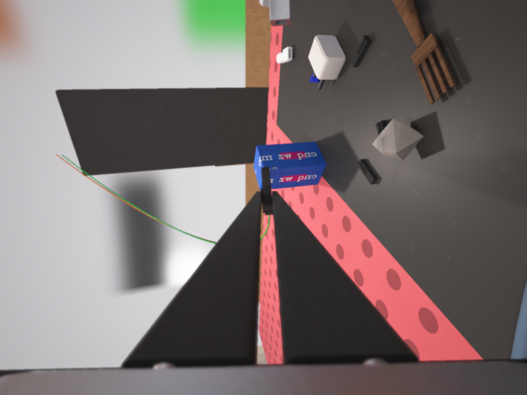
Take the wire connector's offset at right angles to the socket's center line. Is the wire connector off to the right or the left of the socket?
It's off to the left.
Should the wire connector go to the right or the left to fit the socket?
It should go to the right.
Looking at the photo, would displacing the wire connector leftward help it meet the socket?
No
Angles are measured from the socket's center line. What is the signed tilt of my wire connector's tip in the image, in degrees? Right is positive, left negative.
-2°
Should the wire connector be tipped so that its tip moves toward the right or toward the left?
Its tip should move toward the right.
